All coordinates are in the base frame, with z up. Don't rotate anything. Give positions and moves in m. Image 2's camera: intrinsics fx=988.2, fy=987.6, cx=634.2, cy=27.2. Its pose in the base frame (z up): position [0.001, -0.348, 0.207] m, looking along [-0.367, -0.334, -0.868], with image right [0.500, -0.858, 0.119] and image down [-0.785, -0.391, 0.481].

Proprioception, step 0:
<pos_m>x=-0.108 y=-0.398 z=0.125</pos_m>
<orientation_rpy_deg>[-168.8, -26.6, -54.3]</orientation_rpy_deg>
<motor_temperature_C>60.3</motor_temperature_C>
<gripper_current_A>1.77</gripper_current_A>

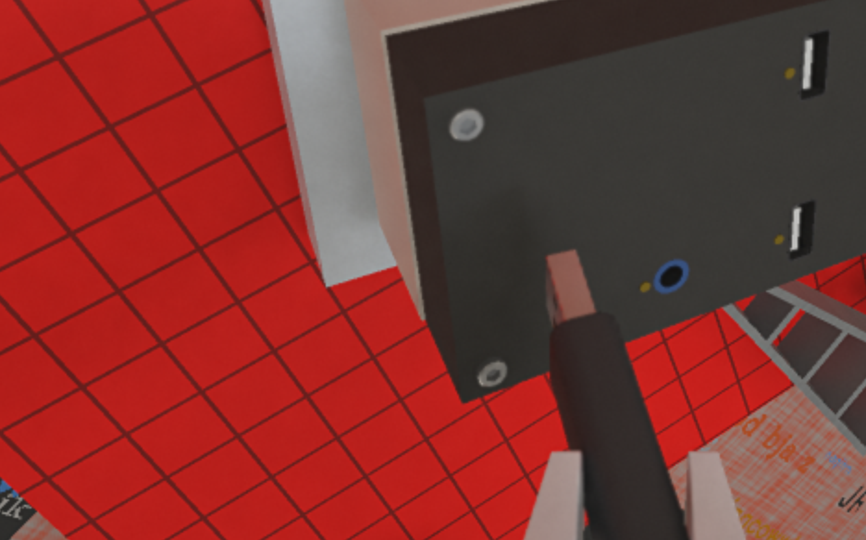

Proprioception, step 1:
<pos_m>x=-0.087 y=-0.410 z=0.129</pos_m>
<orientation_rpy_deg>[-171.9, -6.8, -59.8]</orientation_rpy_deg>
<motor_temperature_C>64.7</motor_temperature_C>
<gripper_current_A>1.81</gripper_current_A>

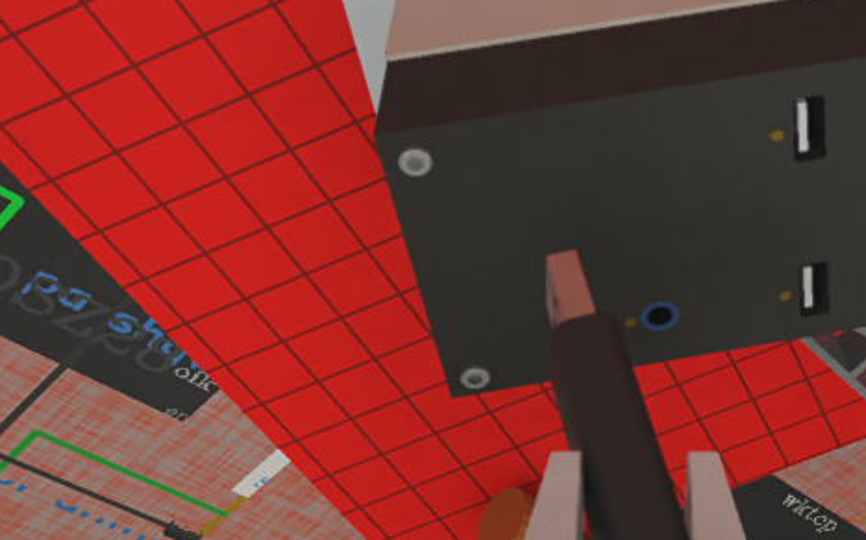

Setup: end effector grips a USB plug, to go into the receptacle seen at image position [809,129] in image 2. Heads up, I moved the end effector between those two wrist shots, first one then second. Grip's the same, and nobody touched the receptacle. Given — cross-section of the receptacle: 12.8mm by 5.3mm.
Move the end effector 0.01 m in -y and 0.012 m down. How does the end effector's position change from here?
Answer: x=0.000 y=-0.010 z=-0.012
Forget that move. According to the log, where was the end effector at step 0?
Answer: x=-0.108 y=-0.398 z=0.125
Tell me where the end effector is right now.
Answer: x=-0.087 y=-0.410 z=0.129
